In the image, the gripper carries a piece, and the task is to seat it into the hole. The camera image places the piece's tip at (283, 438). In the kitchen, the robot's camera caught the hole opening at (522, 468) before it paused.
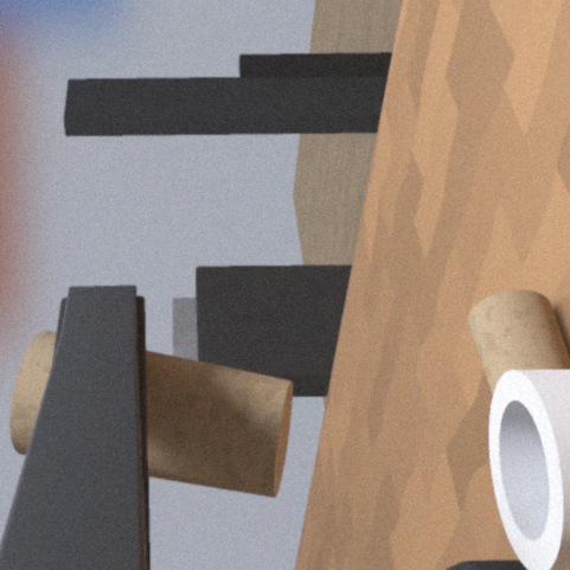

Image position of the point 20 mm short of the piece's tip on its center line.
(170, 417)

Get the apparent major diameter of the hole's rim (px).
142

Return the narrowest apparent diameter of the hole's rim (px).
47

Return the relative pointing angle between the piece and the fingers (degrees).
108

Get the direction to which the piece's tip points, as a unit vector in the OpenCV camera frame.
[0.96, 0.11, -0.26]

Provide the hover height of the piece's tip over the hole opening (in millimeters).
38

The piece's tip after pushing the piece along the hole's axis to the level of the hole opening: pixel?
(505, 436)

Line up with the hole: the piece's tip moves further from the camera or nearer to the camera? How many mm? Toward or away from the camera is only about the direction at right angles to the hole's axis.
6 mm nearer

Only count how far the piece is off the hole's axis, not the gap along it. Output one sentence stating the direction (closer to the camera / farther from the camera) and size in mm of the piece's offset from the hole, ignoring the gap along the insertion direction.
The piece is 6 mm farther from the camera.

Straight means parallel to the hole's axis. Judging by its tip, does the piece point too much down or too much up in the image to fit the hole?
down

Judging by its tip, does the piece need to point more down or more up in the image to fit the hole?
up

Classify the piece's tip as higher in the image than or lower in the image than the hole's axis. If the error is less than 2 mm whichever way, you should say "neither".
higher

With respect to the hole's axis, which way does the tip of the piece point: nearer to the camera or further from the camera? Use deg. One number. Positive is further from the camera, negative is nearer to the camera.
-12
